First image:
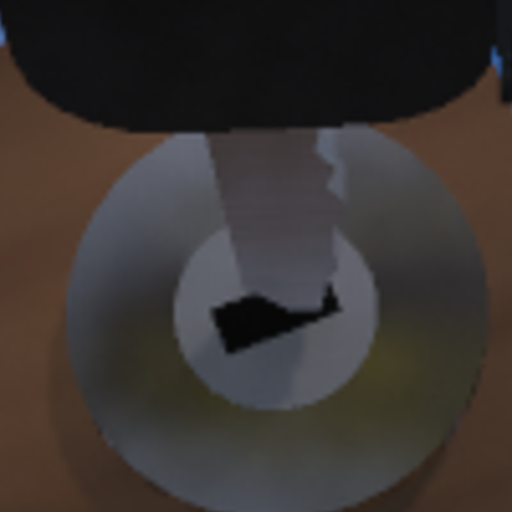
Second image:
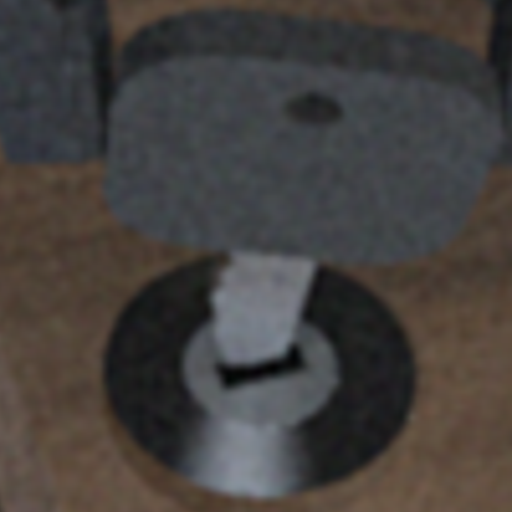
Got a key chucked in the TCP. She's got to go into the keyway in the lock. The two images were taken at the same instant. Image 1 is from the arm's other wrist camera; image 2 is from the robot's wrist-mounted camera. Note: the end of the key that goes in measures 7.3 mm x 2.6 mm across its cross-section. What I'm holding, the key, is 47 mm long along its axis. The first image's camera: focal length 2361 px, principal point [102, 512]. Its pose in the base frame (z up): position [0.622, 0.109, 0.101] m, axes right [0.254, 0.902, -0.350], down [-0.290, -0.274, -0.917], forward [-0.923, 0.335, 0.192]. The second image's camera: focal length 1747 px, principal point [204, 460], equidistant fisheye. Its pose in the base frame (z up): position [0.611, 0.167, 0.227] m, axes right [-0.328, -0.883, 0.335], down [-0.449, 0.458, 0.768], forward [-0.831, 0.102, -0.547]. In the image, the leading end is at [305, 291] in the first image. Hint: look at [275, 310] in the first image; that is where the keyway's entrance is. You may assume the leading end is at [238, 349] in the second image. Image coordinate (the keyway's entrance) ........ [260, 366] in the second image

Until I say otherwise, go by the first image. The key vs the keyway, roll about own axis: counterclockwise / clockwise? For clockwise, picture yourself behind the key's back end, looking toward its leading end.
clockwise
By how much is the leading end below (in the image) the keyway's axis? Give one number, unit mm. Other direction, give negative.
-0.5
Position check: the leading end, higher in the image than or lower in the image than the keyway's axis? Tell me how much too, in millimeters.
higher, 0.5 mm
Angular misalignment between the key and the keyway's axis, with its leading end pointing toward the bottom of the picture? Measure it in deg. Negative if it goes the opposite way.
15
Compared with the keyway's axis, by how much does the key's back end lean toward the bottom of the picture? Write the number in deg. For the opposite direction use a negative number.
-15
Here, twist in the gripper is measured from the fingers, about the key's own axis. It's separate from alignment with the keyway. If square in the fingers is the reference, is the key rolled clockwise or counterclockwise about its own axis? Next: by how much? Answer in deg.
clockwise, 2°
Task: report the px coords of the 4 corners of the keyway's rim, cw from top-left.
[209, 310], [323, 265], [342, 311], [227, 356]
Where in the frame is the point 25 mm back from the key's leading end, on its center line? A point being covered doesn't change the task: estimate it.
[260, 62]
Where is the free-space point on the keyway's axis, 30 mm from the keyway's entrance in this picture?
[253, 171]
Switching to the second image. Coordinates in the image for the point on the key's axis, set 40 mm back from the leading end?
[309, 101]
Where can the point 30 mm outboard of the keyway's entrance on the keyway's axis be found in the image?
[284, 113]
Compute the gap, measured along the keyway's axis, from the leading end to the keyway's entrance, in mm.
2.9 mm
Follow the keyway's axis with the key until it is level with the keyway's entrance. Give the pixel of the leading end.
[236, 370]
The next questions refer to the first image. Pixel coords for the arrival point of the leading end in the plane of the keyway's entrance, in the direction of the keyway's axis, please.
[306, 302]
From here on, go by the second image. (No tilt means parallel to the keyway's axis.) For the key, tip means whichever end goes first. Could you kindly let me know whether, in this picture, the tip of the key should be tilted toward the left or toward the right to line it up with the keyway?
The tip should be tilted toward the right.
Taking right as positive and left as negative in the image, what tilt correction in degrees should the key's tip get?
5°
